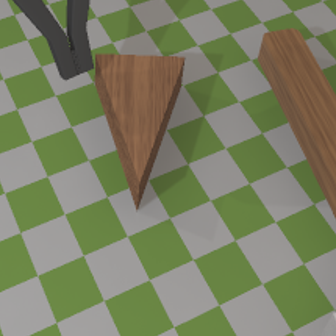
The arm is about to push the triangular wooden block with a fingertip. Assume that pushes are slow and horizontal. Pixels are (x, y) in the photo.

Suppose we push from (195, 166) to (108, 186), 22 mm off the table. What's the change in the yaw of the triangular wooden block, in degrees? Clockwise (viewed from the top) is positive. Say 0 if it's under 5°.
26
